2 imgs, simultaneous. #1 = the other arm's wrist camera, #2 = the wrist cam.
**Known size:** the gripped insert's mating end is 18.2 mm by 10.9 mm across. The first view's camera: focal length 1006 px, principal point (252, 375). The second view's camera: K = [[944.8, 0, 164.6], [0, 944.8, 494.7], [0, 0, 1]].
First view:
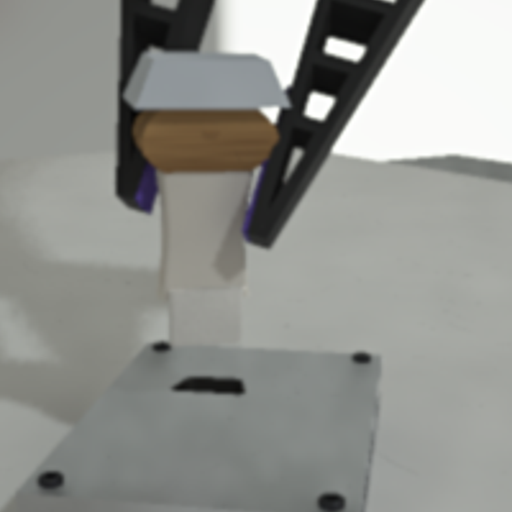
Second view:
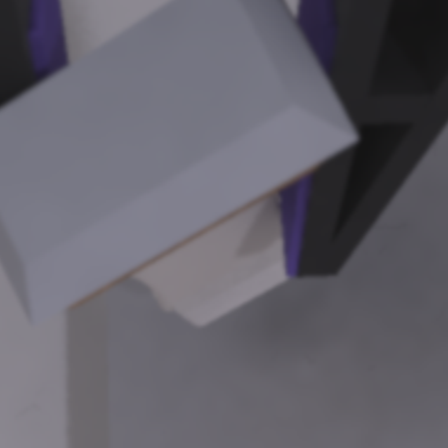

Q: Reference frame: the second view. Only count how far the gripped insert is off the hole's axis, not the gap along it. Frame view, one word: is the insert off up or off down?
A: down
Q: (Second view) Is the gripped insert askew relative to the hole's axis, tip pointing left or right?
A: left
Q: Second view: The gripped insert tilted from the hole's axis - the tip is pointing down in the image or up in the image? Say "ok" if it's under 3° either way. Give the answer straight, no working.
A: up
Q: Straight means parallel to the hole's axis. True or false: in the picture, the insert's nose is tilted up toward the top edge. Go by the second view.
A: True
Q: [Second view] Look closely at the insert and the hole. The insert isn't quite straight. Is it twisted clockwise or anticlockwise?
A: anticlockwise
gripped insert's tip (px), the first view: (201, 336)
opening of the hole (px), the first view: (211, 384)
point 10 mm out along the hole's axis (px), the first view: (210, 348)
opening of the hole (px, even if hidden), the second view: (250, 232)
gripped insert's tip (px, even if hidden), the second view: (233, 269)
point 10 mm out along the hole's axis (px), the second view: (239, 213)
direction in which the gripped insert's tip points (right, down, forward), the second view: [0.21, -0.05, 0.98]
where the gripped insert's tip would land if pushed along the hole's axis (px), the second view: (252, 295)
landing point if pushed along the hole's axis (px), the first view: (202, 399)
